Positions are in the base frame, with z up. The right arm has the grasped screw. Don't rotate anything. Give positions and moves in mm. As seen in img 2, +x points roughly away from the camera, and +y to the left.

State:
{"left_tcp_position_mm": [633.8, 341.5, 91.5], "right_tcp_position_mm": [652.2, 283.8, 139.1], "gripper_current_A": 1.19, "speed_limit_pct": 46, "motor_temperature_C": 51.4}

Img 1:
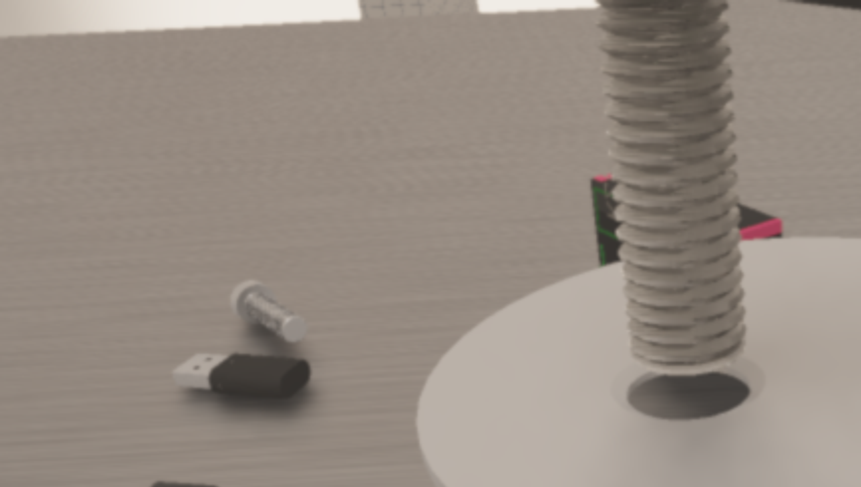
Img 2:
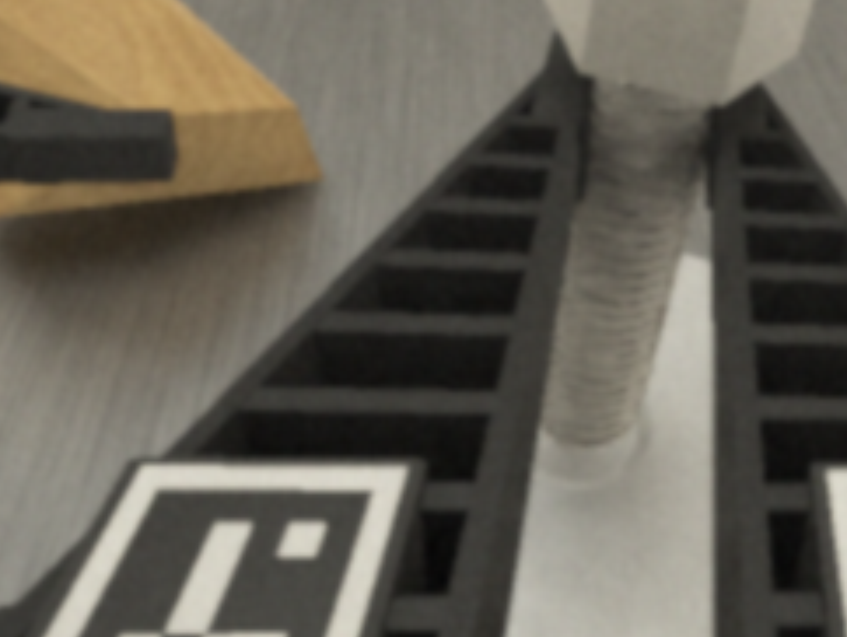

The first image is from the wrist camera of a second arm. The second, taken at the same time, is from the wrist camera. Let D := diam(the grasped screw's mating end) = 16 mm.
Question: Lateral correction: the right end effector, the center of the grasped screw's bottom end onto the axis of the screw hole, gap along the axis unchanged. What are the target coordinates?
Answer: [652.6, 283.8, 139.1]
